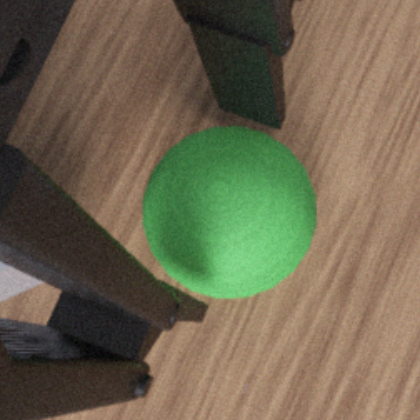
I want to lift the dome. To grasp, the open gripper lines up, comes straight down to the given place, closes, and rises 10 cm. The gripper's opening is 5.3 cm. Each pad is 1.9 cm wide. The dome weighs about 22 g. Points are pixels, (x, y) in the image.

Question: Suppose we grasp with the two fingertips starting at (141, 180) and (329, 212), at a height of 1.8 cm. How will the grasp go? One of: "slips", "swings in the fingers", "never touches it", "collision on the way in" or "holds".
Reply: slips
